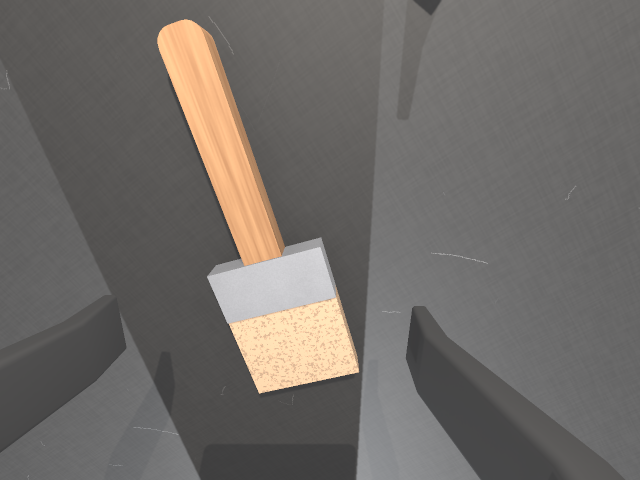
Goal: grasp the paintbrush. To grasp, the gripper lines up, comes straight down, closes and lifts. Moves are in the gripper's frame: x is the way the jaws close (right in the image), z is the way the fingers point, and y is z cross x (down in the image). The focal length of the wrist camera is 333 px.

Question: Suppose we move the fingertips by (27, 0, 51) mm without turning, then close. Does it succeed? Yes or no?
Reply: No
